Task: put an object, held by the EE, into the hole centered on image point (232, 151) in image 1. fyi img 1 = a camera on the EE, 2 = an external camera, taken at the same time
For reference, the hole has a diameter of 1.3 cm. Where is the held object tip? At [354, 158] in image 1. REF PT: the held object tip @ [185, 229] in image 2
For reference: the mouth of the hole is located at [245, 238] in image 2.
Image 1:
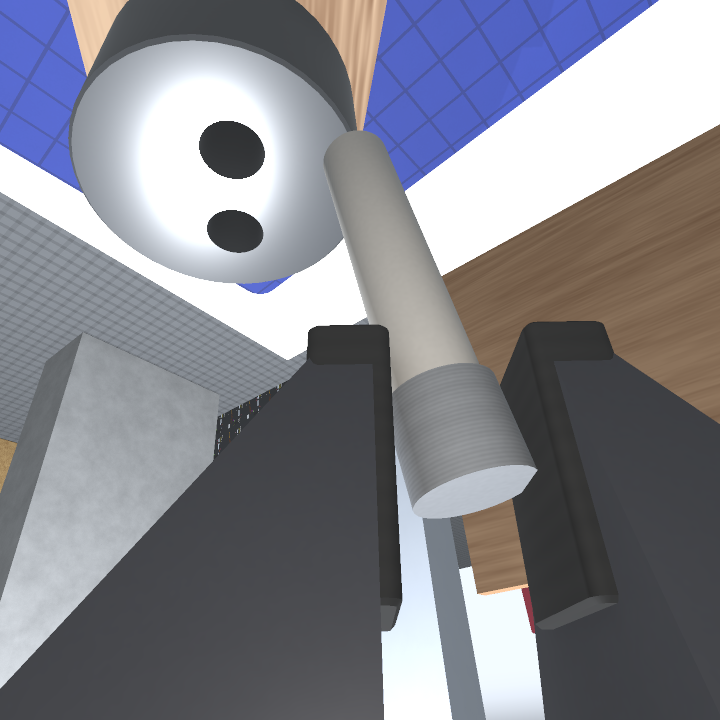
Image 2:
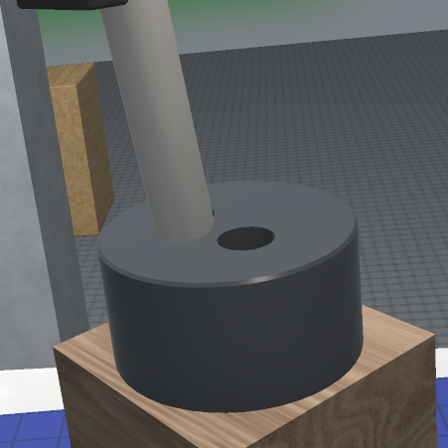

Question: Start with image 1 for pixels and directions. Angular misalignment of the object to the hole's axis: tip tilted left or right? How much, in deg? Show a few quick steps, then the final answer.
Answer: Tip at [354, 158]
50 mm back along its center line: [437, 387]
If it were straight, that would be at [382, 395]
The difference has a component of 53.4 px right
At about 7.85 px/mm, that's 53.4 / 7.85 = 6.8 mm
Its back end leans asin(6.8 / 50) = 8° that way, so its tip points left
Final answer: left, 8 deg
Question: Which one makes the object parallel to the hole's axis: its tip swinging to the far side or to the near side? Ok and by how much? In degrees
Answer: near side, 1 deg
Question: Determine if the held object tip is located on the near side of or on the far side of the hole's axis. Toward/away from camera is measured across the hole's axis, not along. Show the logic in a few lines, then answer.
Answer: Image 1: tip at [354, 158], hole at [232, 151]
Image 2: tip at [185, 229], hole at [245, 238]
Let g be the gap along the axis, d the offset away from image 1's camera, and s the offset to the right in image 1
s ≈ 23.1 mm
In image 1 it looks -3.5 mm out along the axis: 0.55 g + 0.82 d - 0.16 s = -3.5
In image 2 it looks 2.7 mm out along the axis: 0.92 g + 0.3 d - 0.27 s = 2.7
Solving: g = 12.3 mm, d = -8.0 mm
Final answer: near side
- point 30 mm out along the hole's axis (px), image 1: [219, 255]
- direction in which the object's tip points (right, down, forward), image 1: [-0.21, -0.80, 0.56]
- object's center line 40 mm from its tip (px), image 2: [140, 35]
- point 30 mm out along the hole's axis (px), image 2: [233, 108]
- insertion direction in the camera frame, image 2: [0.11, 0.93, 0.34]
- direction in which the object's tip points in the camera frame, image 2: [0.20, 0.88, 0.43]
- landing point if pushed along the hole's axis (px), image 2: [192, 286]
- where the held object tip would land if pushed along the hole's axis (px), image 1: [349, 121]
